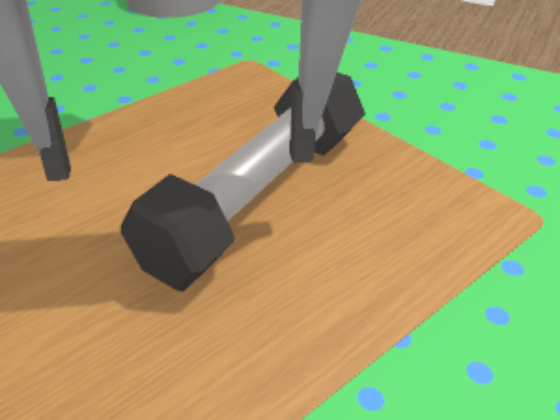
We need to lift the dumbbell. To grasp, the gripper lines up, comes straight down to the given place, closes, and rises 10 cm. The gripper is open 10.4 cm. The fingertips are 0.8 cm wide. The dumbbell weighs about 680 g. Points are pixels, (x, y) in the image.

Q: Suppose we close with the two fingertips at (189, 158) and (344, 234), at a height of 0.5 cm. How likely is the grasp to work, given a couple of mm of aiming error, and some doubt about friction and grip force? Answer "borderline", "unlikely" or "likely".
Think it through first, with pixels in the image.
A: Way in: clear.
The fingers overlap it by 2.9 cm from their tips.
Width at the pads: 2.4 cm
Once gripped, the pads press on it head-on.
Weight: about 680 g
Center of mass: (257, 163), 0.2 cm horizontally from the middle of where it's gripped
The pads can hold that.
Answer: likely
